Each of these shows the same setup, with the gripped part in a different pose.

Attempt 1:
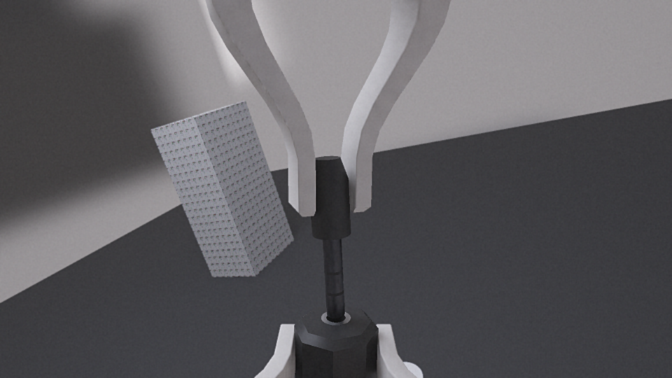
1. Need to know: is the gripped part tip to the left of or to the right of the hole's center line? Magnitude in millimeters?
0.0 mm
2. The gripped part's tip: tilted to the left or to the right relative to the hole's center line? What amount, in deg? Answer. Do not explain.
3.0° right
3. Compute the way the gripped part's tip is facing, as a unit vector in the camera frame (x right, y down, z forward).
[0.05, 0.97, 0.22]

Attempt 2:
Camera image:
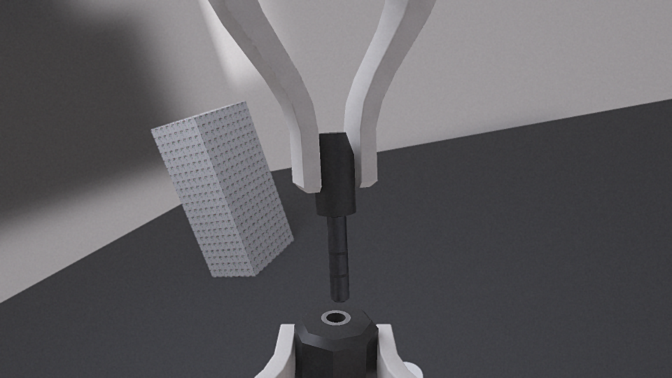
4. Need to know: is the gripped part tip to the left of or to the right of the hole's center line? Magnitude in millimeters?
1.4 mm right
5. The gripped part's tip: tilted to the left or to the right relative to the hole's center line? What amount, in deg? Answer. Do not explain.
2.8° right
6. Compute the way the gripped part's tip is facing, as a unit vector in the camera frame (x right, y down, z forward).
[0.05, 0.98, 0.18]

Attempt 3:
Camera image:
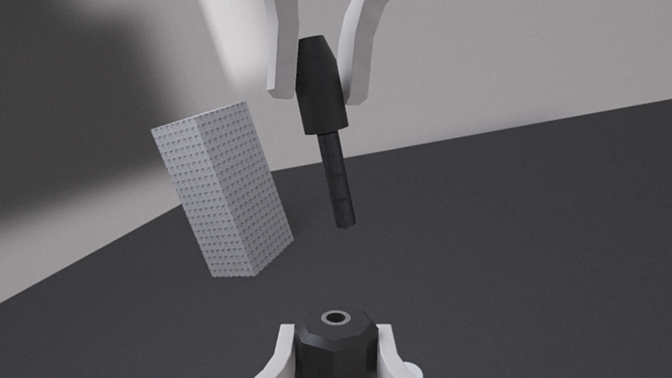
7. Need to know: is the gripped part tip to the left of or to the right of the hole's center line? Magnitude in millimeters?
3.2 mm right
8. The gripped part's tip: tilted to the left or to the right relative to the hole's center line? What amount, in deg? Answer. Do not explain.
11.3° right
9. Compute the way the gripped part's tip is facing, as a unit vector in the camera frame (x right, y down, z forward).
[0.19, 0.94, 0.26]

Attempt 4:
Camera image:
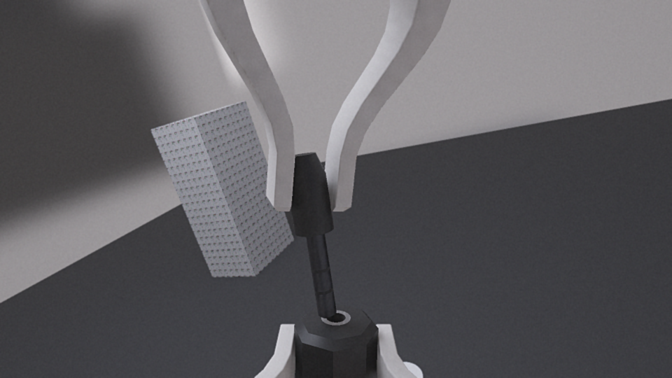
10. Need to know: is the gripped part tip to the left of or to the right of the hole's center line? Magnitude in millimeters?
2.8 mm left
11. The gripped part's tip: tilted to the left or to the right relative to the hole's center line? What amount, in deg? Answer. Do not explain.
8.2° right
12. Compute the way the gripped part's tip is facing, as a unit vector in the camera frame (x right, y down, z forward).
[0.14, 0.97, 0.18]

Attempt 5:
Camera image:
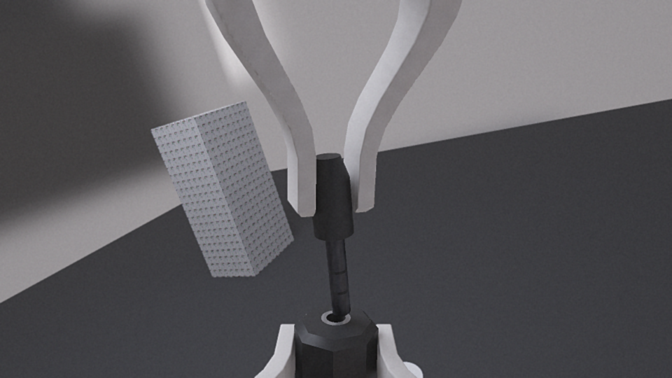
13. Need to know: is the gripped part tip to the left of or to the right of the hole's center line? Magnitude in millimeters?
2.0 mm right
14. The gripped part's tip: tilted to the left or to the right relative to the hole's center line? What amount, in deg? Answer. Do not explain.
5.0° right
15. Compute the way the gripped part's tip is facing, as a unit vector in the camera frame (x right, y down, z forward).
[0.09, 0.95, 0.30]

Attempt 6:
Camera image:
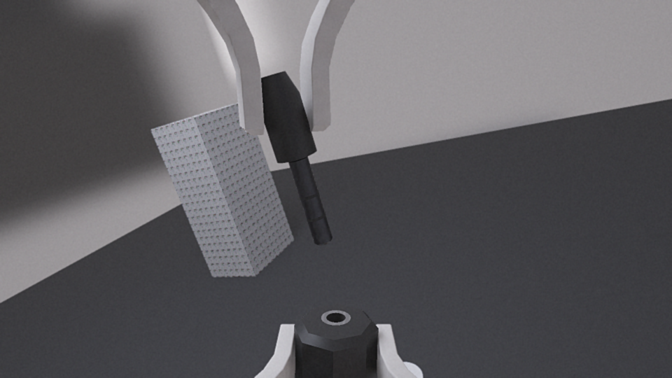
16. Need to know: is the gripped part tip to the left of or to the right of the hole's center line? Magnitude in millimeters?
4.0 mm left
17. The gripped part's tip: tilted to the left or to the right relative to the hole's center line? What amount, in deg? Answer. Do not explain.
16.0° right
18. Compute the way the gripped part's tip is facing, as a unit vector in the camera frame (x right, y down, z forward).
[0.27, 0.92, 0.28]

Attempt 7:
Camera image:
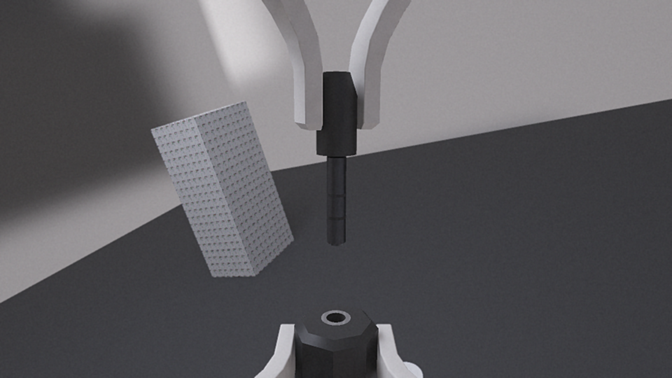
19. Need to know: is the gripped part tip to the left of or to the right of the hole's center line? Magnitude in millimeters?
0.0 mm
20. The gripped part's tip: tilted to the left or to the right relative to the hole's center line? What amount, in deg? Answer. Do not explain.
0.0°
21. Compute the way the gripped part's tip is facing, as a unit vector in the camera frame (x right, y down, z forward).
[0.00, 0.98, 0.20]
